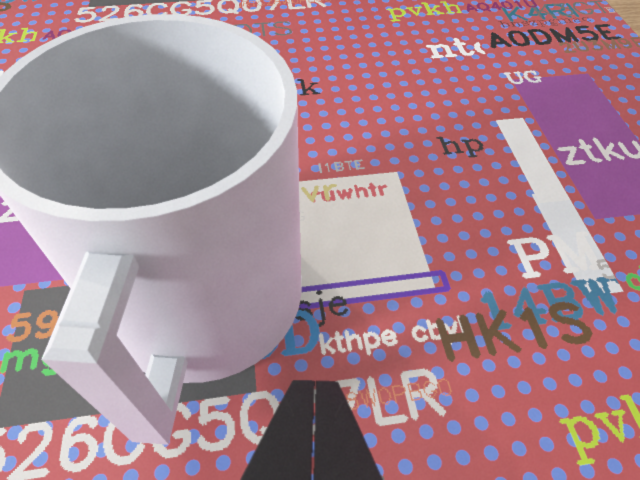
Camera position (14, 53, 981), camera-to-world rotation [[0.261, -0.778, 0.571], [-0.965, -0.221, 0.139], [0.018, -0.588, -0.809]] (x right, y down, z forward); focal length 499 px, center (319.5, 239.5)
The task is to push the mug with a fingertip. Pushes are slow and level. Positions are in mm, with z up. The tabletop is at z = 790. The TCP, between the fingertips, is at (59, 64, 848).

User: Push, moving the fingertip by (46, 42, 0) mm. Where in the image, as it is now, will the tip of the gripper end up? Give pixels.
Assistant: (230, 225)

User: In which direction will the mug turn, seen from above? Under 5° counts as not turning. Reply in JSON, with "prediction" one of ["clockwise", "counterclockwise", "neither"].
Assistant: {"prediction": "counterclockwise"}
